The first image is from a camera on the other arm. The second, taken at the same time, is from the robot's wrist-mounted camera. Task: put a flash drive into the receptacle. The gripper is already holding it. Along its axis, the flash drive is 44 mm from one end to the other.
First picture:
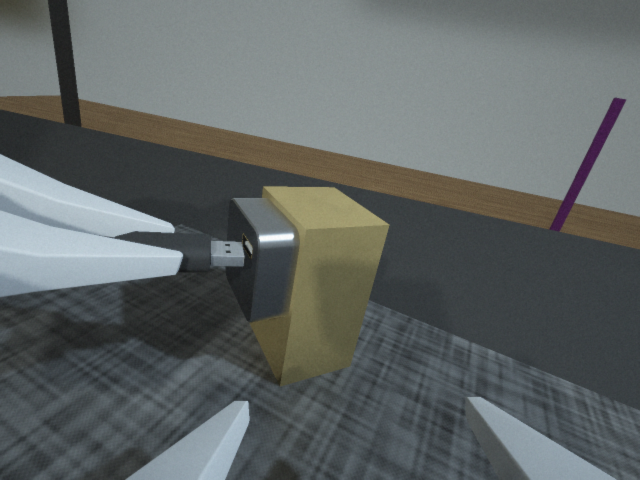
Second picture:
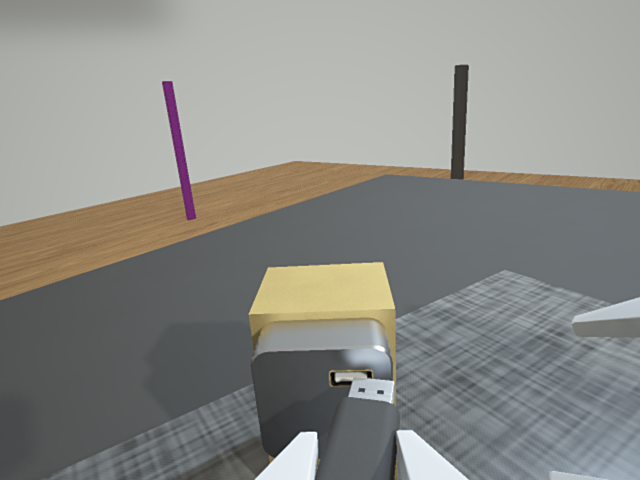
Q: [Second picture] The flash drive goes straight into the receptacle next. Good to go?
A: Not yet. Tilt the flash drive's tail end 12° right, pivoting on its tip. Shift the flash drive 7 mm left. Then slide it straight in.
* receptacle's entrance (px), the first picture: (247, 246)
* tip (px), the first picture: (242, 253)
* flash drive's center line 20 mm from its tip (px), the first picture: (187, 252)
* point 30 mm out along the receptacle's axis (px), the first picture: (167, 252)
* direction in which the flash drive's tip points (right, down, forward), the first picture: [0.95, 0.04, 0.32]
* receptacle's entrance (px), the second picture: (351, 378)
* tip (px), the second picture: (373, 384)
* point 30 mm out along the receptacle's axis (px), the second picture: (354, 459)
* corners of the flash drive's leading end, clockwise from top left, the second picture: (353, 376), (394, 380), (394, 393), (354, 389)
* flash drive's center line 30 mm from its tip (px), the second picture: (357, 468)
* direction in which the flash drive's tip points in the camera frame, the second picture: [0.26, -0.32, 0.91]
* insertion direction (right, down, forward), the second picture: [0.05, -0.33, 0.94]
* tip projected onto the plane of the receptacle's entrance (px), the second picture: (372, 376)
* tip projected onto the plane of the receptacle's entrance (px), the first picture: (252, 253)
